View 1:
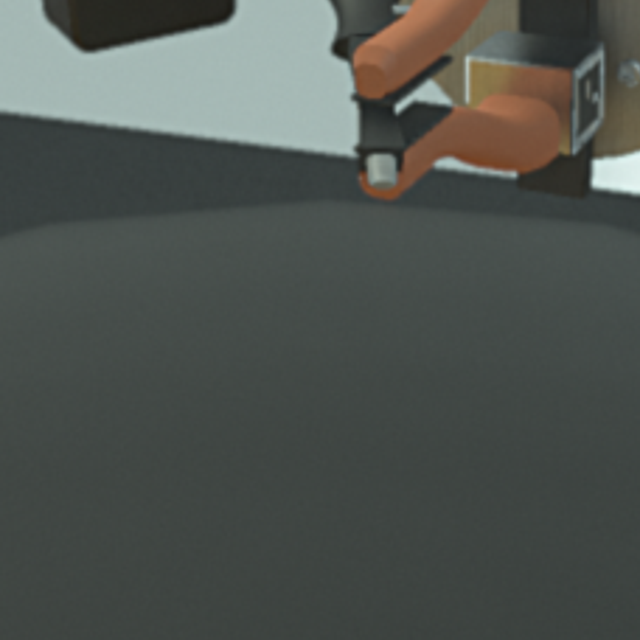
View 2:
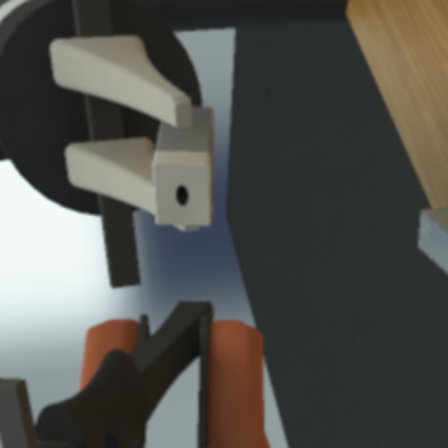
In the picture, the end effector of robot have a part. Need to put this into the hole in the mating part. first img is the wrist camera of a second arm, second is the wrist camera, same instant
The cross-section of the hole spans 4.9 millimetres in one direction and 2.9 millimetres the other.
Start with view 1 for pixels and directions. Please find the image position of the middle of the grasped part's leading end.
(383, 185)
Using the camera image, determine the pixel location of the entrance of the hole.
(360, 357)
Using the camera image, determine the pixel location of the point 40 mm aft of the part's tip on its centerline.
(367, 29)
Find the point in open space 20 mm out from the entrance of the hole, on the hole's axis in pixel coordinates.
(385, 269)
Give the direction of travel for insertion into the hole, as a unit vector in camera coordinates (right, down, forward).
[-0.17, 0.46, -0.87]
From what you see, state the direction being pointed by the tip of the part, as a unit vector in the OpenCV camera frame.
[0.04, 0.69, -0.73]
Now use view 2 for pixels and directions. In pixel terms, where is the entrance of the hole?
(182, 195)
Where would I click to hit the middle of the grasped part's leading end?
(209, 310)
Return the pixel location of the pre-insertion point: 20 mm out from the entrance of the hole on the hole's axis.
(177, 235)
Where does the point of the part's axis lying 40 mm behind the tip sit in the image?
(104, 418)
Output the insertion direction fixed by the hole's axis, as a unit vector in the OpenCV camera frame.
[-0.06, -0.62, 0.78]
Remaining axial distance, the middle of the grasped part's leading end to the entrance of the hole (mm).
60.2 mm
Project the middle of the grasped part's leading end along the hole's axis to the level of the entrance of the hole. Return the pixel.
(215, 169)
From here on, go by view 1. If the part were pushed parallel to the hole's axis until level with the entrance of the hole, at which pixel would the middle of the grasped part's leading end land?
(309, 412)
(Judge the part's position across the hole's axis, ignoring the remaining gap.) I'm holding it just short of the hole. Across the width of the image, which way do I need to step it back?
To the right.
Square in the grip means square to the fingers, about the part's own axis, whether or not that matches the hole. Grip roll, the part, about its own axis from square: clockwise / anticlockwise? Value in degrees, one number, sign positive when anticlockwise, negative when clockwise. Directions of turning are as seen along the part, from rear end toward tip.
4.4
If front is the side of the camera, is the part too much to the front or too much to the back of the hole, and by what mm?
Too much to the back, 8.9 mm.
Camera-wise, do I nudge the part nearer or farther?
nearer
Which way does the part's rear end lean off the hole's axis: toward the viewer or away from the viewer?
Toward
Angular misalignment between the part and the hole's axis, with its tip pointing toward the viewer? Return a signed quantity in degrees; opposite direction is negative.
-12.6
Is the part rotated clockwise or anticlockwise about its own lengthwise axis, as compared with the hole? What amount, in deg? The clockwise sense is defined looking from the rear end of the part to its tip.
Anticlockwise, 5.9°
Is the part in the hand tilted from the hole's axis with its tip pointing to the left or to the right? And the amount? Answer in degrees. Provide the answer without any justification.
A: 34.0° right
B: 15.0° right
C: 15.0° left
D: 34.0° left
B
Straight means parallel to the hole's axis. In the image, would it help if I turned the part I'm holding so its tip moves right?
No
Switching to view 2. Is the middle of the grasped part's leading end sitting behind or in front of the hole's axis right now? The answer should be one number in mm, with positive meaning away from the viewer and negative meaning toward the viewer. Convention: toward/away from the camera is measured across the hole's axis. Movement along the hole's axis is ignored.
-6.7
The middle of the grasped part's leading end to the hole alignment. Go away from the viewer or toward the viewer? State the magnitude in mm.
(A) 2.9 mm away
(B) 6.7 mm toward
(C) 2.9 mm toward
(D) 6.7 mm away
D
